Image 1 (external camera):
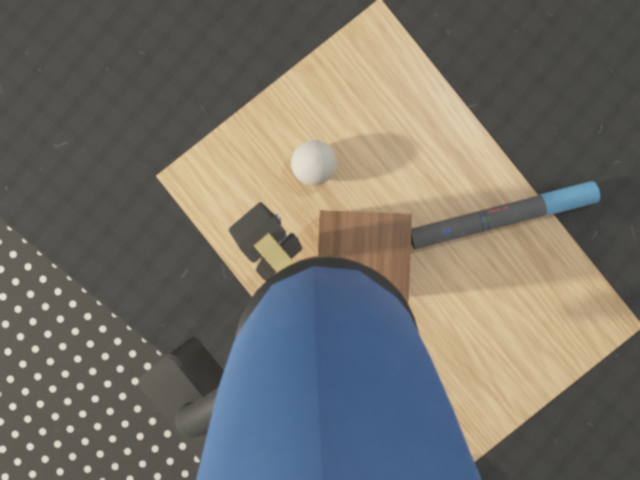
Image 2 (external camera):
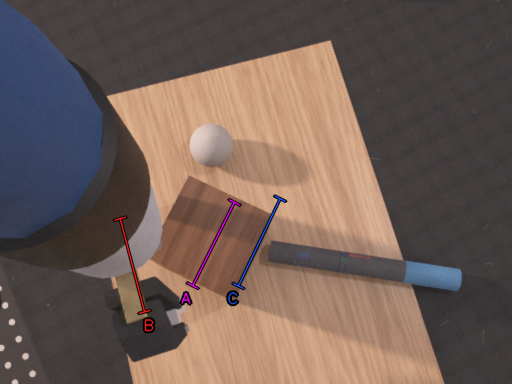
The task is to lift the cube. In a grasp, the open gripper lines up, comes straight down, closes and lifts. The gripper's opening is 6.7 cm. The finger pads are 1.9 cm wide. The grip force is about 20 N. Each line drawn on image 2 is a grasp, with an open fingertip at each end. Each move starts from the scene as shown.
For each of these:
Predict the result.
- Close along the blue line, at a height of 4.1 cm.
A finger hits the cube on the way in.
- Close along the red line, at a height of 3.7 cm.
The fingers miss it, and close on air.
